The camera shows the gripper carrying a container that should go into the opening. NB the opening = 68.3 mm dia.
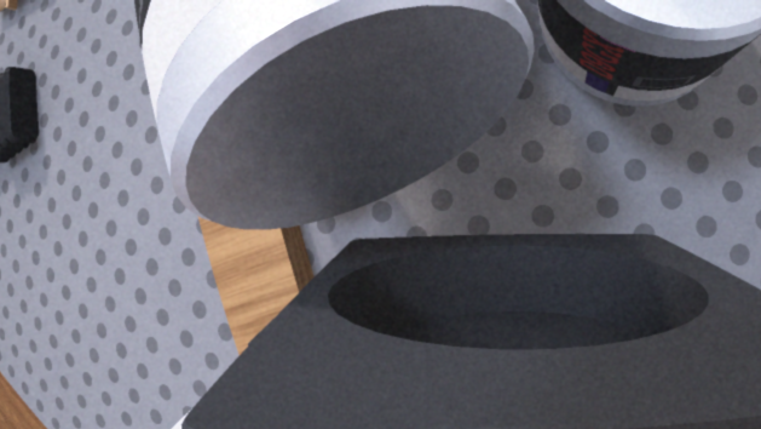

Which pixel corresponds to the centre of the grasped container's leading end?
(364,136)
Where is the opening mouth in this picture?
(518,280)
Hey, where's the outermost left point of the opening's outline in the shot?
(331,287)
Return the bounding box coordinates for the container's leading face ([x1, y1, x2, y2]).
[186, 5, 528, 229]
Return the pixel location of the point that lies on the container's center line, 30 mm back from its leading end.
(312,15)
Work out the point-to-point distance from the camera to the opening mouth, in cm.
10.0 cm
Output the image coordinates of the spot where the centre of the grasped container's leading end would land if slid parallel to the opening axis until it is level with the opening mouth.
(371,288)
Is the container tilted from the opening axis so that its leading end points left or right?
Right
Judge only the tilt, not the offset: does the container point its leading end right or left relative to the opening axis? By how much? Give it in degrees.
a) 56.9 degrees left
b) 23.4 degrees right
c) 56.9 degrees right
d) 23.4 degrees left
b
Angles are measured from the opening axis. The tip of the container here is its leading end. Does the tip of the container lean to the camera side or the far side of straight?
It leans to the camera side, by 25.3°.
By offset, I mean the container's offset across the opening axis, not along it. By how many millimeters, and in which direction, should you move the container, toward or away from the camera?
1.8 mm away from the camera
